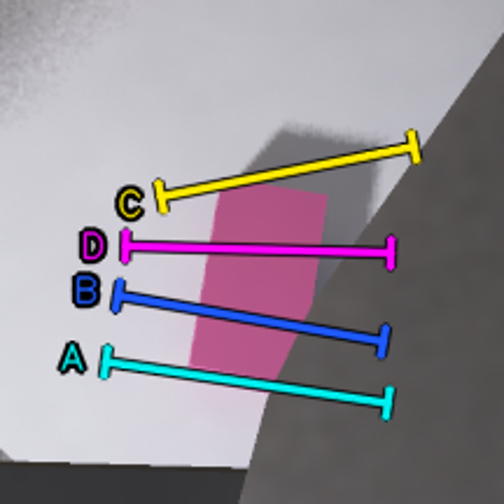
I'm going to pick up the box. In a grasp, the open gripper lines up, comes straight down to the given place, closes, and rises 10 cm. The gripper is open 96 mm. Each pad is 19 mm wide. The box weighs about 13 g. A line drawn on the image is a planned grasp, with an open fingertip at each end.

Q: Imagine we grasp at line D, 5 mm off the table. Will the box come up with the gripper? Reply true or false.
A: true
